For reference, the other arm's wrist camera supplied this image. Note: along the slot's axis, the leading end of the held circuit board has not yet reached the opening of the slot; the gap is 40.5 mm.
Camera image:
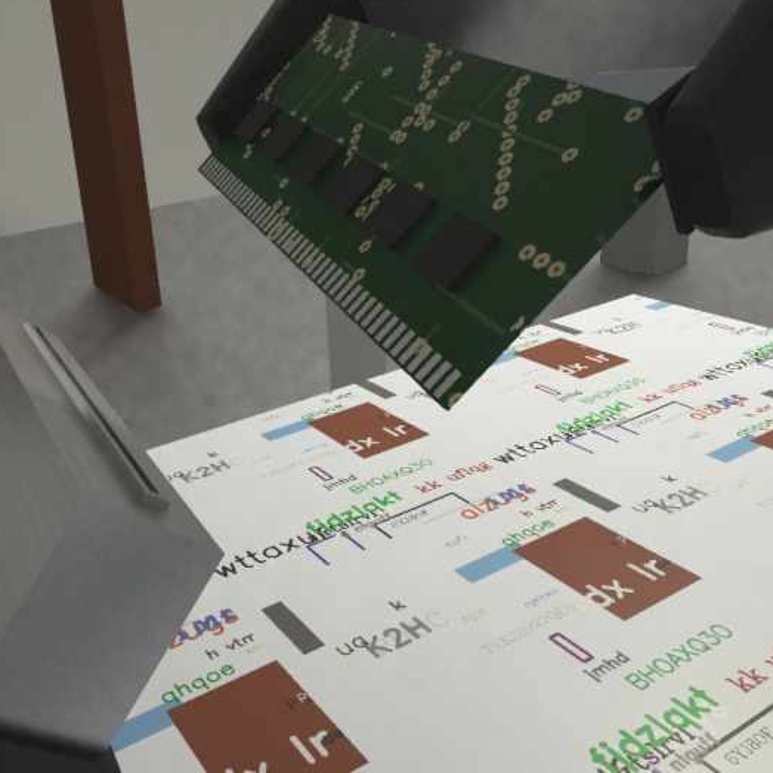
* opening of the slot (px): [81, 390]
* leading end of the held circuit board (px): [285, 255]
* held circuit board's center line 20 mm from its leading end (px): [375, 153]
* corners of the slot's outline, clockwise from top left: [33, 327], [40, 330], [156, 489], [146, 485]
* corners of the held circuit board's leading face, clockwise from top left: [200, 173], [206, 178], [436, 401], [427, 394]
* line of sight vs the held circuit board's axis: 88 deg
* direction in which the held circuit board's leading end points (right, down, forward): [-0.66, 0.74, 0.12]
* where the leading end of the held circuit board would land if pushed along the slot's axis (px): [148, 484]
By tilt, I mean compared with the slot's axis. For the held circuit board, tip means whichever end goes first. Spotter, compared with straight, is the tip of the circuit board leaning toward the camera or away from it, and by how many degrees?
Away from the camera, 6°
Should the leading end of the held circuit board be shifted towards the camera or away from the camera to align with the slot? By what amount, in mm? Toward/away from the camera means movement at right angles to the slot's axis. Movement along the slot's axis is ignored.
39.8 mm away
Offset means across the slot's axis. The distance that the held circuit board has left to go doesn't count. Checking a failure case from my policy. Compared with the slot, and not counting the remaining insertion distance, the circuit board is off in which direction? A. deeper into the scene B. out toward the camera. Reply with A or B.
B
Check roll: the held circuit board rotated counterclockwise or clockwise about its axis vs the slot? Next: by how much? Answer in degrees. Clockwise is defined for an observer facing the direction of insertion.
2 deg counterclockwise
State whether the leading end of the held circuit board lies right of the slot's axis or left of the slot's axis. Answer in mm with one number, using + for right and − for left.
18.1
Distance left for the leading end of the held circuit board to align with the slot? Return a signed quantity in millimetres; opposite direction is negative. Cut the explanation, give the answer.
18.1
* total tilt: 12 deg
